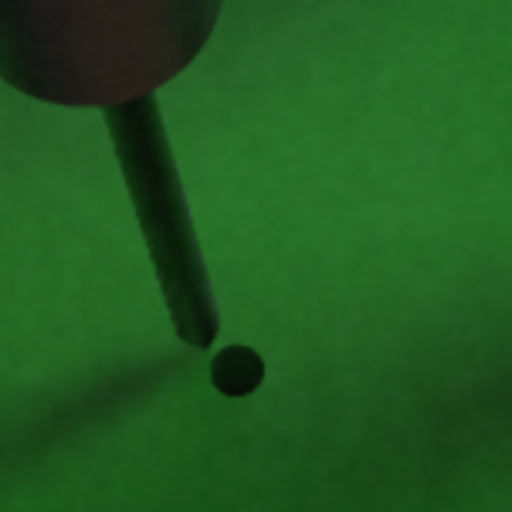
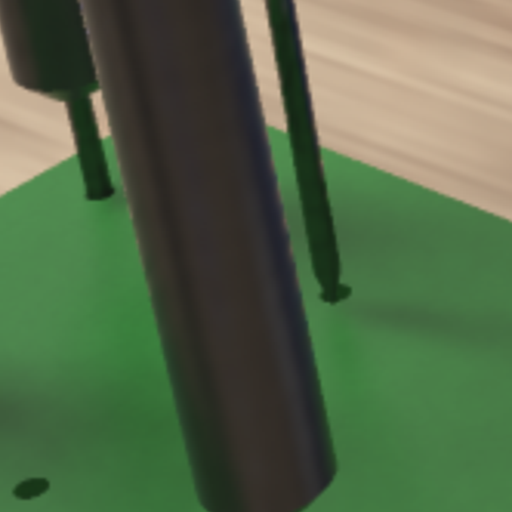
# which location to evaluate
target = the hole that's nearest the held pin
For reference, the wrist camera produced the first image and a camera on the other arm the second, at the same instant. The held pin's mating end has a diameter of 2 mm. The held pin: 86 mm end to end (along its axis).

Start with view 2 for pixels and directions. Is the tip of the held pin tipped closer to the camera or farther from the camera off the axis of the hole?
farther
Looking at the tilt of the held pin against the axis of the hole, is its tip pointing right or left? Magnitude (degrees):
left, 1 degree
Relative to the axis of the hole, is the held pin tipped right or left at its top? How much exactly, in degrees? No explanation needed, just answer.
right, 1 degree
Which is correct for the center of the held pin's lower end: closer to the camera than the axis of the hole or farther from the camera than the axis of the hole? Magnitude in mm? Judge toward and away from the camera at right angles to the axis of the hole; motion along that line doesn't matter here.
closer, 1.6 mm
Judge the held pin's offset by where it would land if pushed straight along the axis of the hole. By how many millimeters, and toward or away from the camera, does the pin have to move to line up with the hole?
1.6 mm away from the camera.
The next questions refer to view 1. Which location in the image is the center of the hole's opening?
(236, 370)
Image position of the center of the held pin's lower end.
(205, 347)
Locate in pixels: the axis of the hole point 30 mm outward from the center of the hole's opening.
(199, 54)
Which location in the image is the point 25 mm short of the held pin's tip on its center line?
(125, 91)
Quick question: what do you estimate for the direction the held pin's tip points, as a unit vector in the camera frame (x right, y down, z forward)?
[0.08, 0.31, 0.95]
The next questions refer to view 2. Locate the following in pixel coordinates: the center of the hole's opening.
(335, 293)
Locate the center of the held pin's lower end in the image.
(333, 304)
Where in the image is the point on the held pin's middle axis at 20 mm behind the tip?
(290, 64)
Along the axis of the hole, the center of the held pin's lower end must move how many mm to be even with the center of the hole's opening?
0.2 mm
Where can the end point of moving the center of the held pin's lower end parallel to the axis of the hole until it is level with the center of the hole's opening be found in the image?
(333, 306)
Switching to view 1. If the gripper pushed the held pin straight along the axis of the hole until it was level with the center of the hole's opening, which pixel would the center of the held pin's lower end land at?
(205, 349)
